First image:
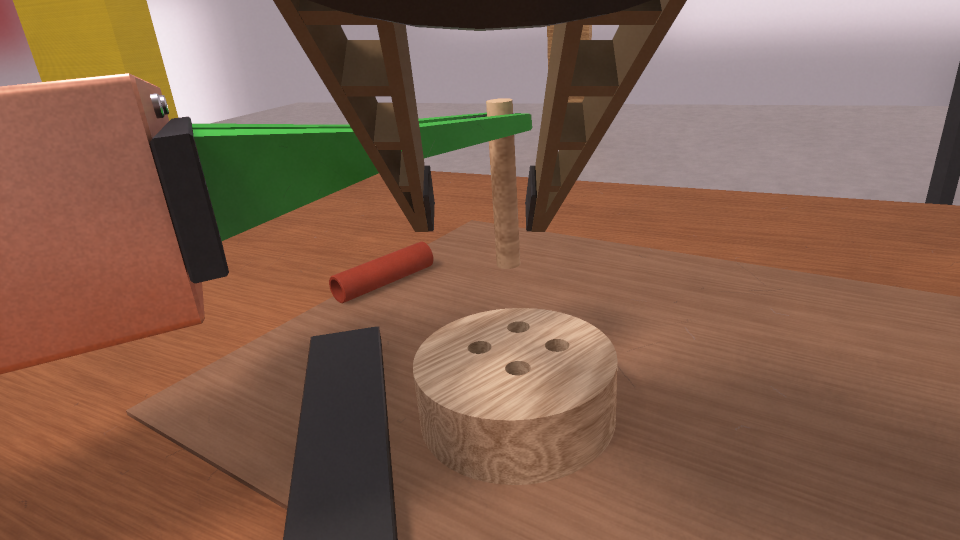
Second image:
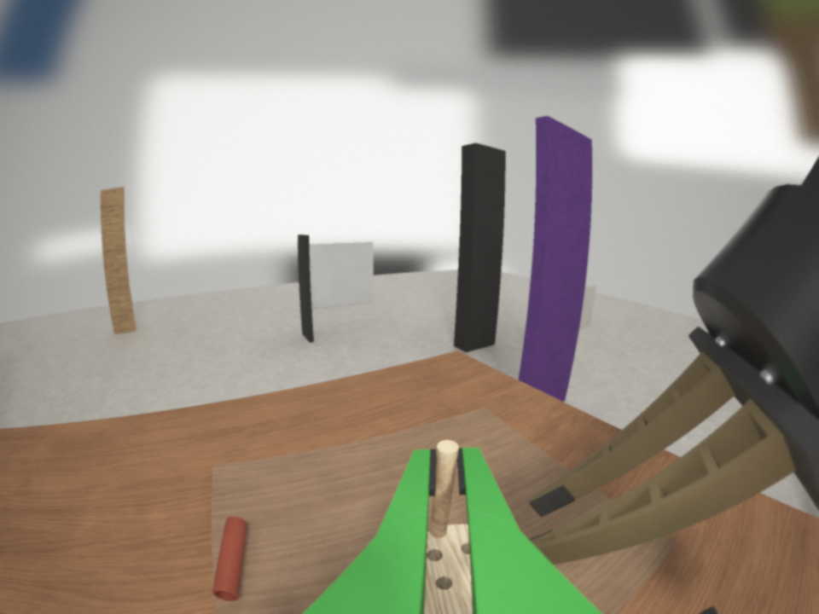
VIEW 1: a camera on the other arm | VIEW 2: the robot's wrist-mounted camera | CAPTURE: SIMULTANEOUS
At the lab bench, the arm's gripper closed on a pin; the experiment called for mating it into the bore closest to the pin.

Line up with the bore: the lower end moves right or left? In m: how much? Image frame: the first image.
0.0021 m right

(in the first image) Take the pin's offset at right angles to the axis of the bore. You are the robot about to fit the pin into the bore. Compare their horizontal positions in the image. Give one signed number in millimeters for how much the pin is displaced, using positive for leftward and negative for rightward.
+2.1 mm

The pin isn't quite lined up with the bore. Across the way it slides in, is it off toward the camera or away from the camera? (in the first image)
toward

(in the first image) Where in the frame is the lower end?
(508, 264)

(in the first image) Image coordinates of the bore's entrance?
(518, 326)

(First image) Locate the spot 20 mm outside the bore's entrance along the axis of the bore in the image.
(515, 274)

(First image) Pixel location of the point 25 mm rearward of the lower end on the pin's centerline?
(504, 190)

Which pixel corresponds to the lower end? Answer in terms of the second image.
(438, 531)

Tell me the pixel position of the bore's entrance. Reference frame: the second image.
(434, 555)

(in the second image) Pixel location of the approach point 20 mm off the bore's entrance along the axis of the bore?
(437, 533)

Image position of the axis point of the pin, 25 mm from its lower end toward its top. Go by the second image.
(442, 496)

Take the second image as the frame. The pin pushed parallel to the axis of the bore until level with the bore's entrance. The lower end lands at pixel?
(434, 558)

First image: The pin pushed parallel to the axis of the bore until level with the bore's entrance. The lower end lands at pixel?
(512, 328)
